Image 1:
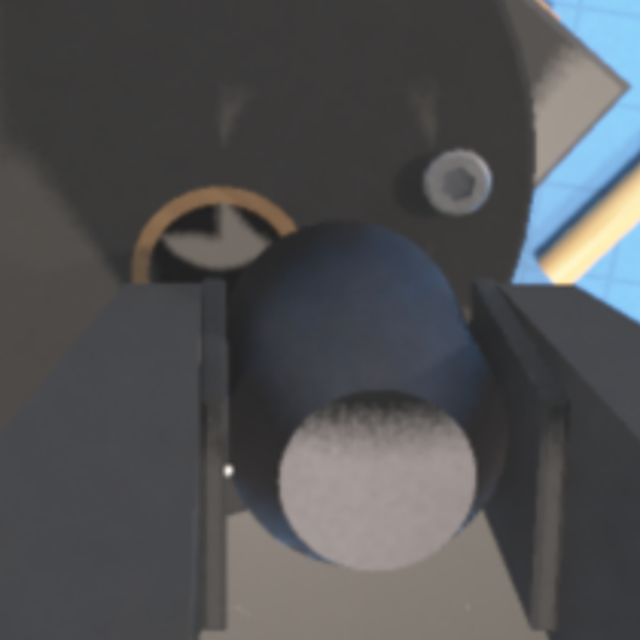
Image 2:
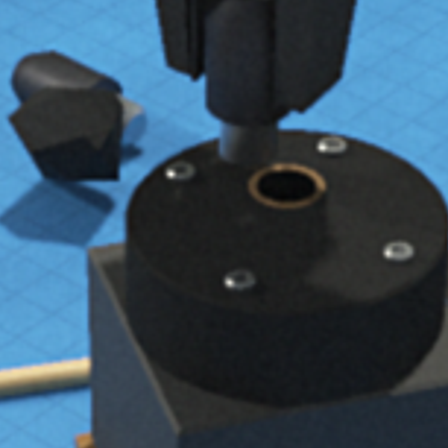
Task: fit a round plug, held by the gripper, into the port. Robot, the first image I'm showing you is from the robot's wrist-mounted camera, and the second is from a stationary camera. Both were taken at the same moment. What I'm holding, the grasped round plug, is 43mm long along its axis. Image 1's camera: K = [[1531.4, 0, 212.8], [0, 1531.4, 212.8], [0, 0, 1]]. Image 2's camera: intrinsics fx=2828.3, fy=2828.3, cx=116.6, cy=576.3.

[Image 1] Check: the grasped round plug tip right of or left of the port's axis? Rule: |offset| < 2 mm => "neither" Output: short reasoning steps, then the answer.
Tip at [327, 284], port at [220, 273]
Gap along the axis ≈ 4.2 mm
Pushed straight in, it lands at [324, 271]
Its miss has a component of 103.6 px right
Scale that way ≈ 10.51 px/mm
Offset = 103.6 / 10.51 = 9.9 mm
=> right
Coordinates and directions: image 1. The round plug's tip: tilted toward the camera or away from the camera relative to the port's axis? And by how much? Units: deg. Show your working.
If it were straight, the round plug would be seen about 17° from end-on
It's seen about 18° from end-on
Its rear end leans 18 - 17 = 1° away from the camera, so its tip points toward the camera
=> toward, 1°
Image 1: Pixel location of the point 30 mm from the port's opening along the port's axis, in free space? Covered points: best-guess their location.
[222, 385]
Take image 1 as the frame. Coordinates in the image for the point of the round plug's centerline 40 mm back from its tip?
[372, 461]
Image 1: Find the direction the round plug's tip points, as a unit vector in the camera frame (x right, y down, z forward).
[0.00, -0.25, 0.97]
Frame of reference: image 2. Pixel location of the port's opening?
[286, 186]
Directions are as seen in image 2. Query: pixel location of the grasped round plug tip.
[248, 157]
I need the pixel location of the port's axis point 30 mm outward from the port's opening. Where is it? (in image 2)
[290, 69]
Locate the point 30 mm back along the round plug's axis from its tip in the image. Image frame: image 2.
[251, 39]
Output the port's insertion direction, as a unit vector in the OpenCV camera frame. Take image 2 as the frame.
[0.01, 0.75, 0.66]
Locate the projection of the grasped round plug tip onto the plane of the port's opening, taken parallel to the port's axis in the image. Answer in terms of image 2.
[248, 173]
